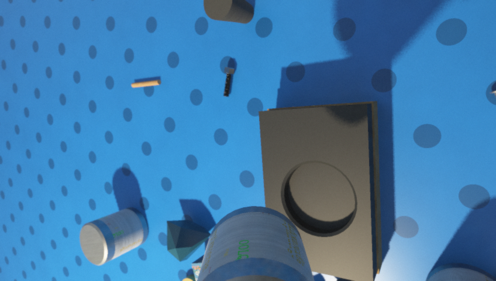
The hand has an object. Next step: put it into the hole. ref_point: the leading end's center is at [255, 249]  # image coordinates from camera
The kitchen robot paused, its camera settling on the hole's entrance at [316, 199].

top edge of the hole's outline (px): [317, 163]
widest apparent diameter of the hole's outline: 76 px
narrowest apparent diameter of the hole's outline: 66 px
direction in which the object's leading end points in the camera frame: [0.02, -0.19, 0.98]
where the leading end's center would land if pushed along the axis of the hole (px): [309, 201]
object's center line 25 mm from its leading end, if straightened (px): [228, 272]

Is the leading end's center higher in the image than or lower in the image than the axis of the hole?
lower

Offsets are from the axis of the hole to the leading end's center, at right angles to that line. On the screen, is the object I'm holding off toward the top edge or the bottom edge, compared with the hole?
bottom

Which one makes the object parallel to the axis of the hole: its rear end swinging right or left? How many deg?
left, 30°

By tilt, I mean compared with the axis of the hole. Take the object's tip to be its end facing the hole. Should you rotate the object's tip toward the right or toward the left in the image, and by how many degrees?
Toward the right, 30°

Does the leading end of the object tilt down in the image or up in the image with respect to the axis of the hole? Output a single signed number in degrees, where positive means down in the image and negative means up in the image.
-2

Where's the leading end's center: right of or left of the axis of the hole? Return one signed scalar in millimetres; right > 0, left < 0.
-6

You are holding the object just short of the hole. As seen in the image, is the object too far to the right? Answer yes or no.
No
